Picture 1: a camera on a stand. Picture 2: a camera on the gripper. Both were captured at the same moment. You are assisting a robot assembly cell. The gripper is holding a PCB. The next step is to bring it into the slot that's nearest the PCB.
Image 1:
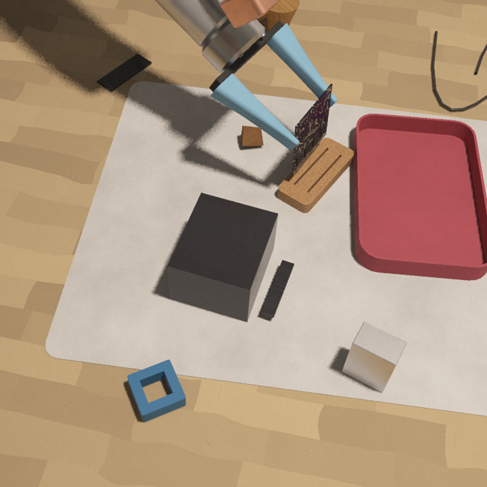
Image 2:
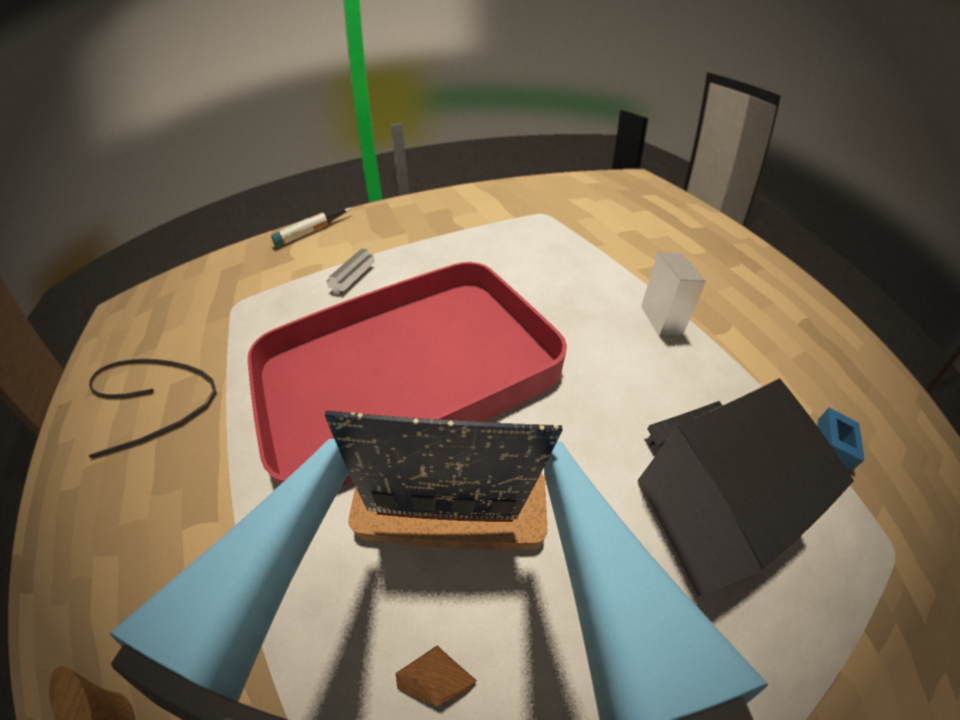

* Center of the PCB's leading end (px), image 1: (309, 154)
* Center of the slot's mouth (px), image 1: (311, 165)
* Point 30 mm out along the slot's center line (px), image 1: (315, 143)
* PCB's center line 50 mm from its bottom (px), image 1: (312, 118)
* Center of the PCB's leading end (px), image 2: (441, 515)
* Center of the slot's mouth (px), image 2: (443, 517)
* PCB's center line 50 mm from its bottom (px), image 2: (442, 456)
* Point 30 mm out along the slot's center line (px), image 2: (435, 490)
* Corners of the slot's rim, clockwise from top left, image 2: (378, 510), (511, 517), (511, 521), (377, 514)
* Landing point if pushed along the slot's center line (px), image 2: (444, 526)
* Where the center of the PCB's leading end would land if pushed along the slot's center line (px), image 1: (307, 164)
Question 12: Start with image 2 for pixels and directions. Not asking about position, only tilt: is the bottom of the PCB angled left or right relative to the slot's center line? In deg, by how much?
Left, 5°
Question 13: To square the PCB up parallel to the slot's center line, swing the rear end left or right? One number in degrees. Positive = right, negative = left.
-5
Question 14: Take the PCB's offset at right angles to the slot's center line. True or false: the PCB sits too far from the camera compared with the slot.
False
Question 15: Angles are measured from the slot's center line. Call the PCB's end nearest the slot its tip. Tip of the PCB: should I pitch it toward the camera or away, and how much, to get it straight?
Toward, 2°
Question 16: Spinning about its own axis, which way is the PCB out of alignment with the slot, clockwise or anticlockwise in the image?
It's out anticlockwise.
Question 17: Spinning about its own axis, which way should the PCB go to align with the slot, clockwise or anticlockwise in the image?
It should go clockwise.
